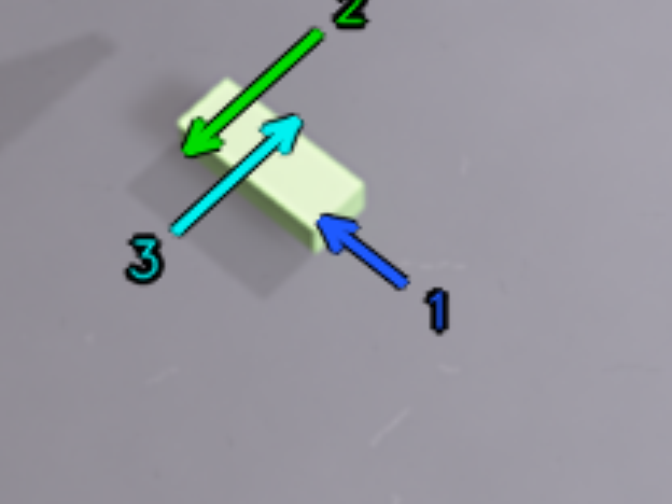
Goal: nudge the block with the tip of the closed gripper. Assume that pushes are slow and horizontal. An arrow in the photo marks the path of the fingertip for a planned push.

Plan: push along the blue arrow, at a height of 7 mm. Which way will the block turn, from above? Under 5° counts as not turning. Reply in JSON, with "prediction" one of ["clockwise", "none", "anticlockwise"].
{"prediction": "none"}
